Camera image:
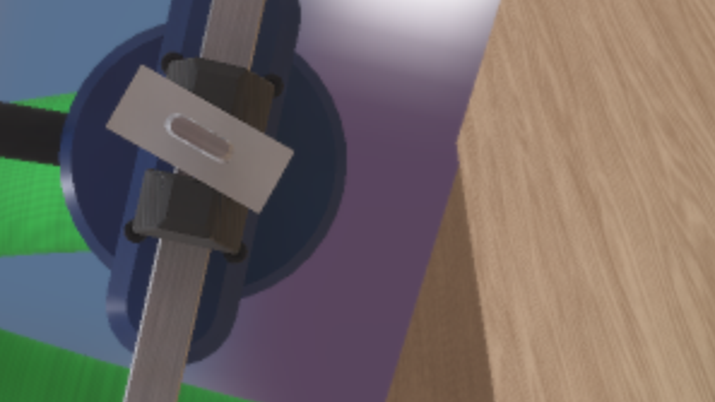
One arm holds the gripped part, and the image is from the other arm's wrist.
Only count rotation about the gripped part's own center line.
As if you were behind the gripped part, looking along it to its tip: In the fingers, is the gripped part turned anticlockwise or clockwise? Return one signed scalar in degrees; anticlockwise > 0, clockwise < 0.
17

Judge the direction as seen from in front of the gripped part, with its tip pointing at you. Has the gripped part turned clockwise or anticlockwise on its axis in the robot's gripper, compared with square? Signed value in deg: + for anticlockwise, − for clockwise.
-17

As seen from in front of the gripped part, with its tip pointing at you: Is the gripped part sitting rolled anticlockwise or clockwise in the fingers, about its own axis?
Clockwise

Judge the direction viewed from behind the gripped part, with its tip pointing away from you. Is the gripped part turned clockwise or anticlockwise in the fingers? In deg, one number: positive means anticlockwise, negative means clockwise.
17
